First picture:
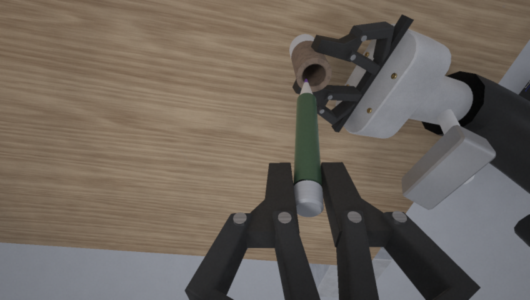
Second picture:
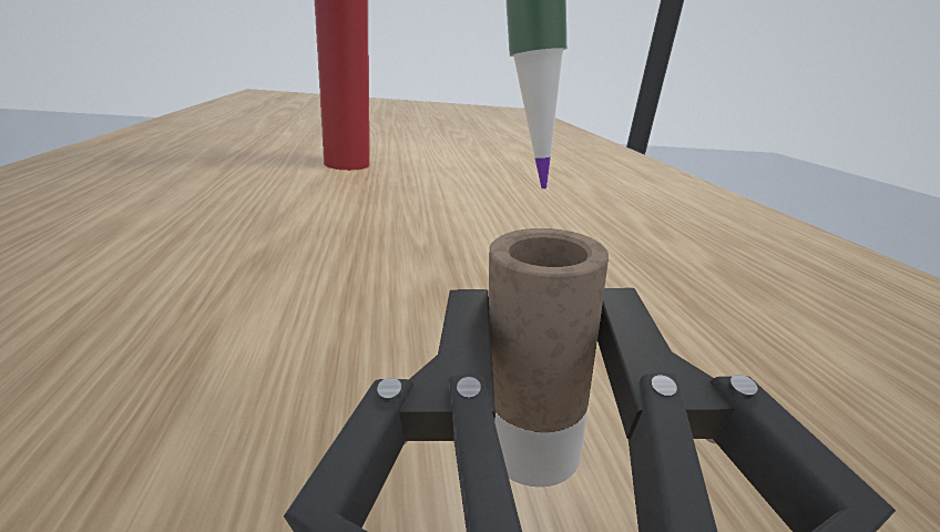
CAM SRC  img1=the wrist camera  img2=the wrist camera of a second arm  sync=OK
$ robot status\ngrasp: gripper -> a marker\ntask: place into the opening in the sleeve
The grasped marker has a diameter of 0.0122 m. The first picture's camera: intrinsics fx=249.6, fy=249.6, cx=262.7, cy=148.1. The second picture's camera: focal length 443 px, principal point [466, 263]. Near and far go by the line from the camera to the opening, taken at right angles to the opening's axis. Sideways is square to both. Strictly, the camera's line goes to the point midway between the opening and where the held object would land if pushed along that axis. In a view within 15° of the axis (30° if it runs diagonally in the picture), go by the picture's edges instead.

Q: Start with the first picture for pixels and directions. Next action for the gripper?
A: Swing the marker's back end 8° to the right, pivoting on its leading end. Move the marker 6.2 mm to the right and 5.5 mm further from the camera. Then slide it straight in.
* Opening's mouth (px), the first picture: [314, 76]
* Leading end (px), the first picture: [306, 79]
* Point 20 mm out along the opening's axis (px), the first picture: [318, 87]
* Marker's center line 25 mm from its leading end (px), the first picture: [306, 97]
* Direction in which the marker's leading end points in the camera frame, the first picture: [0.12, -0.67, 0.73]
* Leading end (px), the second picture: [543, 188]
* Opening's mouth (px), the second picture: [547, 248]
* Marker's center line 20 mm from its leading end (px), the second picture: [539, 98]
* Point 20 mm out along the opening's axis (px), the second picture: [554, 160]
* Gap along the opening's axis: 11.7 mm
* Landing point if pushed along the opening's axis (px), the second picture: [540, 235]
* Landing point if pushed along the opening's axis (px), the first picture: [304, 72]
